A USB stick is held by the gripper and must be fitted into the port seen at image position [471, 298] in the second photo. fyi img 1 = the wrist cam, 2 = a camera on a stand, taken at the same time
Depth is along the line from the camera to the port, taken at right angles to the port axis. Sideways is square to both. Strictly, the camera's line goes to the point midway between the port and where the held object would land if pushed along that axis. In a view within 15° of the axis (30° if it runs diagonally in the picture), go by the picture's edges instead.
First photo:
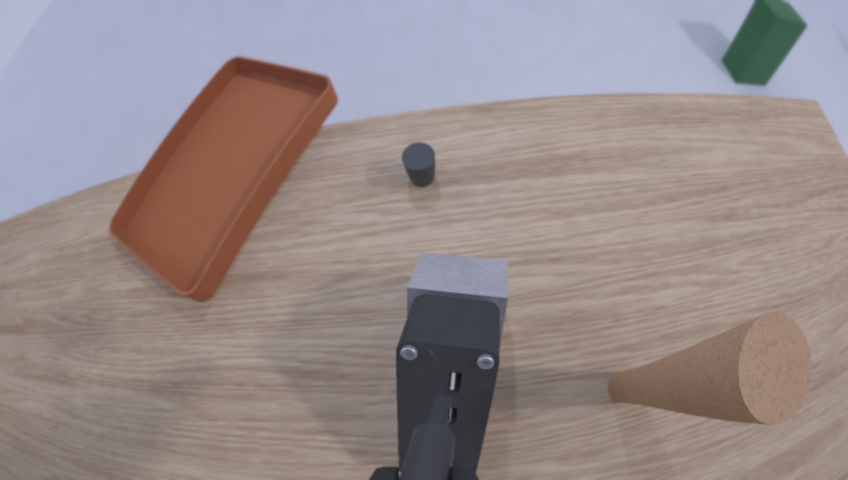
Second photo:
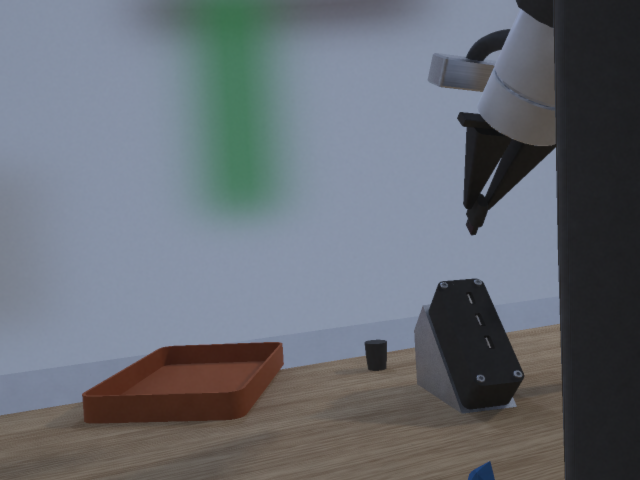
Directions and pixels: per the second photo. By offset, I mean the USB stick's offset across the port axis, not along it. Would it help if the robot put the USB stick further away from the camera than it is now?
No

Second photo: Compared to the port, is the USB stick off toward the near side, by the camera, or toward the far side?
Toward the far side, 27.1 mm.

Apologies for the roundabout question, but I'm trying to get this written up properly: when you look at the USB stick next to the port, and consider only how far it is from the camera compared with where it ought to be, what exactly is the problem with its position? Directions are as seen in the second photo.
It's too far from the camera

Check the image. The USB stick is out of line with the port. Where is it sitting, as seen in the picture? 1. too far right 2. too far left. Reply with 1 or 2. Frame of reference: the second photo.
2

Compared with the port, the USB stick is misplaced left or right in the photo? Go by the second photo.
Left

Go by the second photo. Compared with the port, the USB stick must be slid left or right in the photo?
Right
